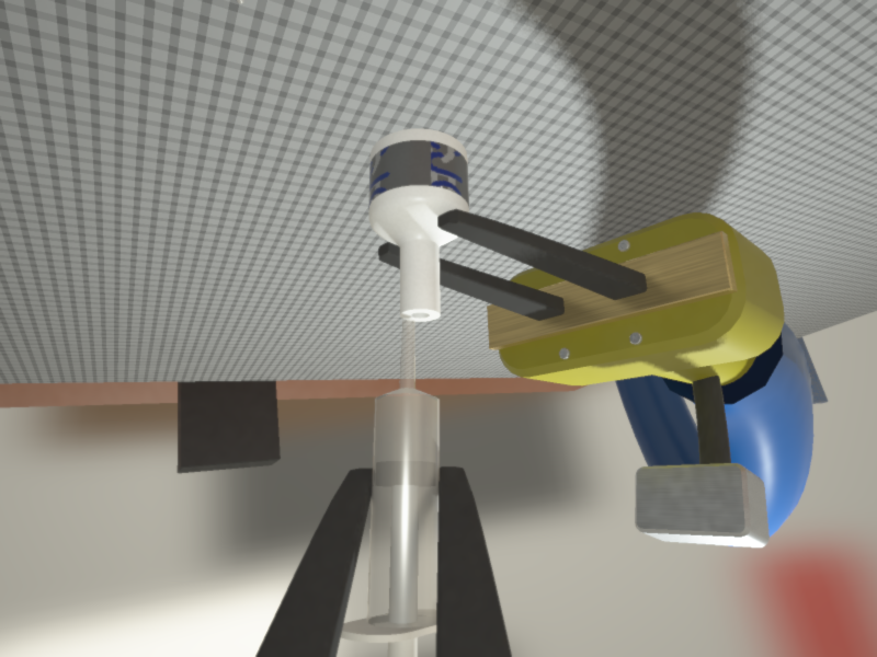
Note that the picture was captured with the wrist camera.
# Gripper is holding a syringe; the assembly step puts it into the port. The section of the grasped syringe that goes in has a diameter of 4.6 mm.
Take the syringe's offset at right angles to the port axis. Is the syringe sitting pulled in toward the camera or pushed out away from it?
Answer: Pushed out away from the camera, 2.2 mm.

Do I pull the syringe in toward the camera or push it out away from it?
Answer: Pull it in toward the camera, 2.2 mm.

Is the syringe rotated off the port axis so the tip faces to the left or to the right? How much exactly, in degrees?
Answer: 1° right

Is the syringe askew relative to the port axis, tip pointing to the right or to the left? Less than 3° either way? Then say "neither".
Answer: neither

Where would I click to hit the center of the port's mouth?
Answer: (420, 315)

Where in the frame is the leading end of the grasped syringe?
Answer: (408, 321)

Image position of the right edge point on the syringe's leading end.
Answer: (414, 321)

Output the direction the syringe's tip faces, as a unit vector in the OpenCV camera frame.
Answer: [0.00, -0.95, 0.31]

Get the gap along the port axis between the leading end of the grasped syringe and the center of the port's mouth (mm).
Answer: 1.0

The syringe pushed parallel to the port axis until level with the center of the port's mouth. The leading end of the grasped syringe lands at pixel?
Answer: (408, 317)

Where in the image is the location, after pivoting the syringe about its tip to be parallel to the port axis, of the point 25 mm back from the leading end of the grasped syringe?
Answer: (409, 403)
